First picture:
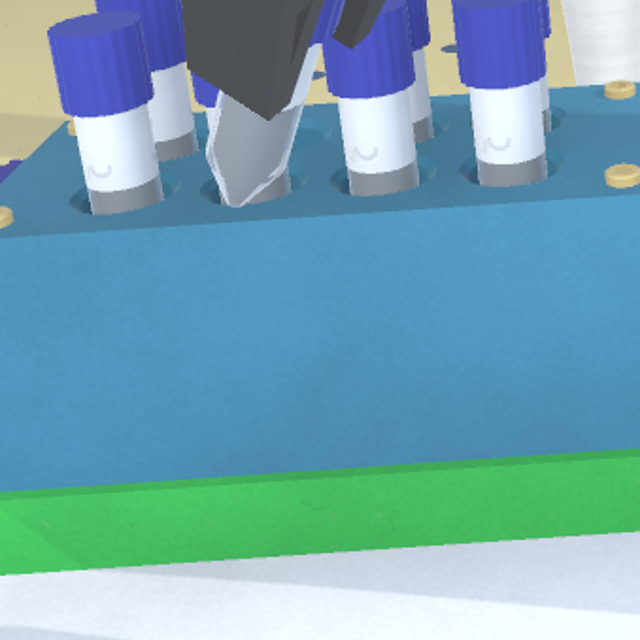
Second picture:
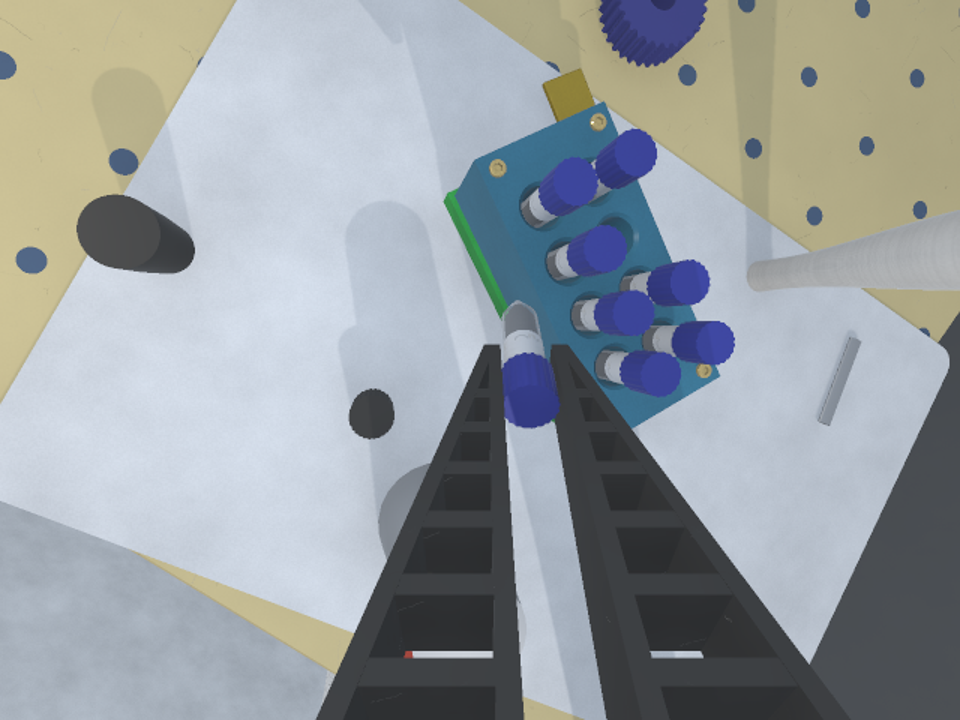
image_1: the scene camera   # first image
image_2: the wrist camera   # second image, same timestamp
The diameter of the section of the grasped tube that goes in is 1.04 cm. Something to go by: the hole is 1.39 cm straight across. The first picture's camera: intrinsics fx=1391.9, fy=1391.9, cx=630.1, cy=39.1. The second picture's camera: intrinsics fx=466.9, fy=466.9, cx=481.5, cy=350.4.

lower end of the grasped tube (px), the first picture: (235, 200)
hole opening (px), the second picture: (617, 236)
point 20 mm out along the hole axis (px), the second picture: (650, 224)
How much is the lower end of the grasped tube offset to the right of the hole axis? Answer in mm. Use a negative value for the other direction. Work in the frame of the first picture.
-8.1
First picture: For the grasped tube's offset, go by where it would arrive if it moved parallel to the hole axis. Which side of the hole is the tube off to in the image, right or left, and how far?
Left, 8.1 mm
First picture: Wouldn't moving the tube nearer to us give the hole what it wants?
No
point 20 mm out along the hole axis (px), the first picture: (265, 20)
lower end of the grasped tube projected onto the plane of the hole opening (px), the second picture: (511, 305)
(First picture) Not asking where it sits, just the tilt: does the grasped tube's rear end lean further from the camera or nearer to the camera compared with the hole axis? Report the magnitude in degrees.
nearer, 30°
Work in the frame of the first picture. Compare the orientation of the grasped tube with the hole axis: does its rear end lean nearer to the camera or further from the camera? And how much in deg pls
nearer, 30°
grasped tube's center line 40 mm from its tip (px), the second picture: (528, 385)
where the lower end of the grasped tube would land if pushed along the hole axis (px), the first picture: (243, 250)
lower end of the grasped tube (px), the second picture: (517, 304)
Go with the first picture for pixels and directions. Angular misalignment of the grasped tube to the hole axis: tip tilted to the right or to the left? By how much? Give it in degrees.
left, 15°
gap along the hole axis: 7.4 mm
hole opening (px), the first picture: (282, 136)
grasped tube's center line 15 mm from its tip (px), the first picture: (254, 125)
